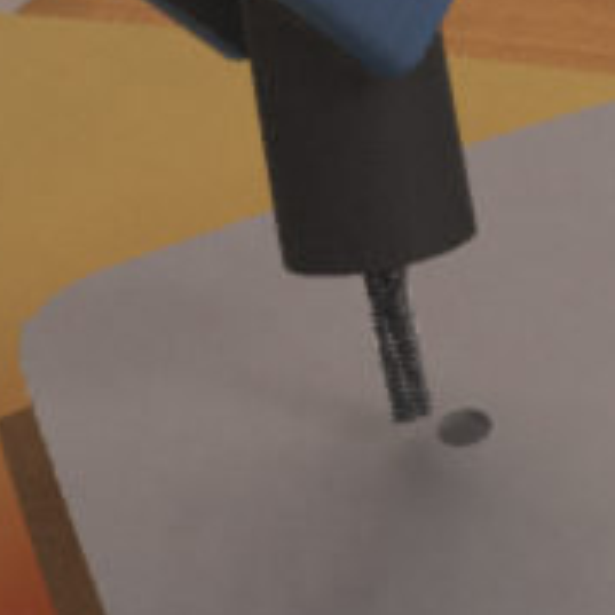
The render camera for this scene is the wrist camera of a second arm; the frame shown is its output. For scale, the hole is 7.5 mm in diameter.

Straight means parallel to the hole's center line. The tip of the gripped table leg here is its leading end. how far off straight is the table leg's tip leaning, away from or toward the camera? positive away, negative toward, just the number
-20°
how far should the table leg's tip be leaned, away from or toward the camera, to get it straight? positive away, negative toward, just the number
+20°
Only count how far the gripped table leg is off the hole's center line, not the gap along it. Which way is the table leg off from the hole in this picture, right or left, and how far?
Left, 7 mm
